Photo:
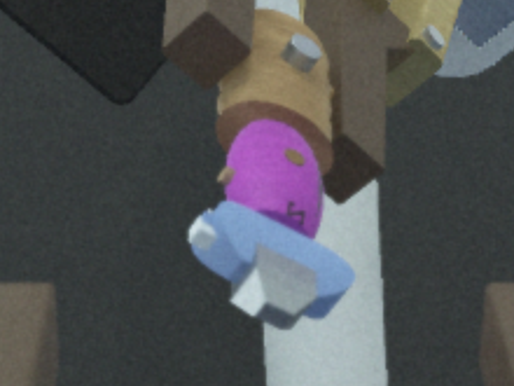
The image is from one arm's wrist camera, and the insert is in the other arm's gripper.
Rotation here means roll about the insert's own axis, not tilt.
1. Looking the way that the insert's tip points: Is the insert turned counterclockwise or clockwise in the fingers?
clockwise

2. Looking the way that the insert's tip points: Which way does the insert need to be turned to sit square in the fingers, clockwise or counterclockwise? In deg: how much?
counterclockwise, 14°

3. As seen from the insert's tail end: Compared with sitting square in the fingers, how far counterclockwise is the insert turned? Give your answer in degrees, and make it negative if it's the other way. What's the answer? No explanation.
-14

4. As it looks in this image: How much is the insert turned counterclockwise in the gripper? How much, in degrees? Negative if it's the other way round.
14
